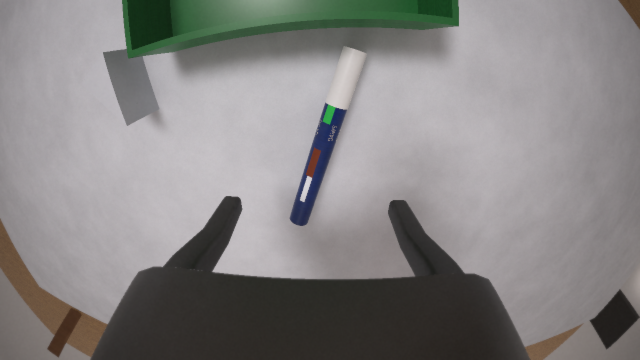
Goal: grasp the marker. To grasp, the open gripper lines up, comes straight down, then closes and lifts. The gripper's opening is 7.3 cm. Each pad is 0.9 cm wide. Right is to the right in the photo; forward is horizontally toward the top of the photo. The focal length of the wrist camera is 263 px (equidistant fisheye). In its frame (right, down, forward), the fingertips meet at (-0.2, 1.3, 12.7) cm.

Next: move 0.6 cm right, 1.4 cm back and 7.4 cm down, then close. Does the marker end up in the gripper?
No.
